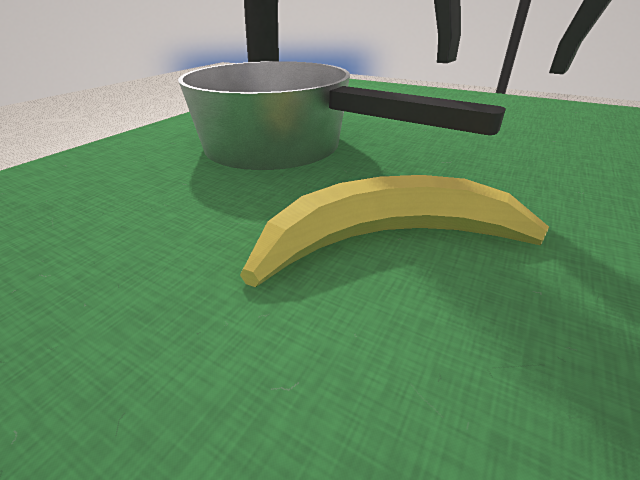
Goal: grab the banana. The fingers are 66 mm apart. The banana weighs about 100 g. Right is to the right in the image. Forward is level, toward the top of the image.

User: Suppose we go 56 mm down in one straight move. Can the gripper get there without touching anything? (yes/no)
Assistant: yes
